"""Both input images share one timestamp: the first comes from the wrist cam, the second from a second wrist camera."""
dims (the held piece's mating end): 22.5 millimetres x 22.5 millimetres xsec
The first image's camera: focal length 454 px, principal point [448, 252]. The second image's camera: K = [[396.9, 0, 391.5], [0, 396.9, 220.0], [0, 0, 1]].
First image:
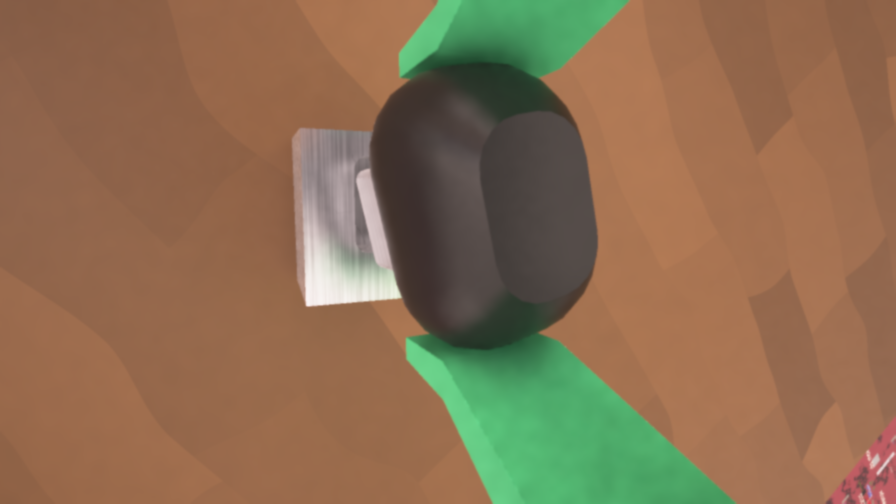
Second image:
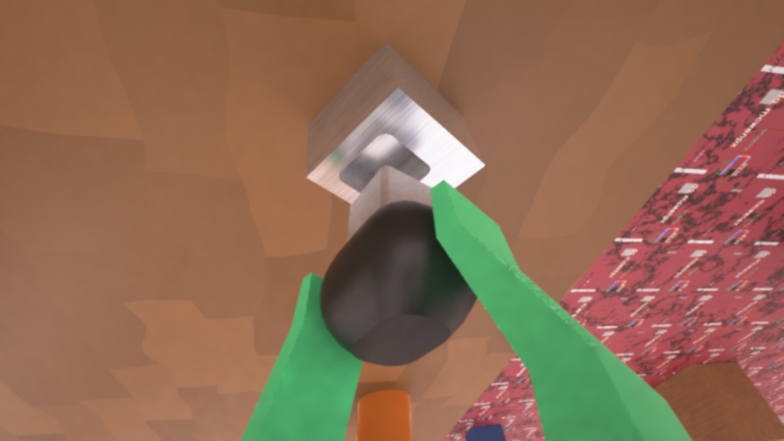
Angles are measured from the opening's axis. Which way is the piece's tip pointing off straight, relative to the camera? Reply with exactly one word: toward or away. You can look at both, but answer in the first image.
toward

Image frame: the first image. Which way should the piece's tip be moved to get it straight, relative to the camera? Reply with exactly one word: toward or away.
away

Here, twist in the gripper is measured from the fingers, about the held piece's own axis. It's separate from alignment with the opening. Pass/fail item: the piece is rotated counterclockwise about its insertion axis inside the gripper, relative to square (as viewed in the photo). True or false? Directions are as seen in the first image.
True

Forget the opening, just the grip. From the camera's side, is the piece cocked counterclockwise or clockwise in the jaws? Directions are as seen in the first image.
counterclockwise
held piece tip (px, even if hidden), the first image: [409, 210]

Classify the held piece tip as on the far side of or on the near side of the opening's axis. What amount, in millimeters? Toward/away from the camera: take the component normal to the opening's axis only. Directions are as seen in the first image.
near side, 2 mm

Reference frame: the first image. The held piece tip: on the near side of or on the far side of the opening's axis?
near side
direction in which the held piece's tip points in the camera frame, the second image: [-0.02, -0.72, 0.69]
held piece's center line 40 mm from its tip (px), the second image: [398, 306]
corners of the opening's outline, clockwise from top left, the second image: [334, 177], [384, 130], [434, 169], [385, 209]
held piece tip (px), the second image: [394, 199]
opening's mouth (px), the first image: [401, 205]
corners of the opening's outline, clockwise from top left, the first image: [353, 155], [445, 158], [444, 249], [355, 253]
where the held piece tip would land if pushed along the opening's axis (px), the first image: [395, 207]

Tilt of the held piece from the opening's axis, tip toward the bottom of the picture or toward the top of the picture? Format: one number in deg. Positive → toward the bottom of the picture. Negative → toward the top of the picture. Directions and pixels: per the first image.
5

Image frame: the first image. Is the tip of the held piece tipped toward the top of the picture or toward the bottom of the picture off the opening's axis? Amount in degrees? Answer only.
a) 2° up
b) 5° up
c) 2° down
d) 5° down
d
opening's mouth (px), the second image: [385, 173]
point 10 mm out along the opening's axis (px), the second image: [388, 192]

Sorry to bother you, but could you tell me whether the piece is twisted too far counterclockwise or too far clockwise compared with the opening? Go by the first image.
Counterclockwise

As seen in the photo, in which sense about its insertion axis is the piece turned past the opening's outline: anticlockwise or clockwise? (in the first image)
anticlockwise
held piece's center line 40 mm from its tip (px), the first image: [503, 209]
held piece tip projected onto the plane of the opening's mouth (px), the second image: [389, 174]
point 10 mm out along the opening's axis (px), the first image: [413, 207]

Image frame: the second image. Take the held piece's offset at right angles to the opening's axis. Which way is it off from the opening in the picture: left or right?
Right
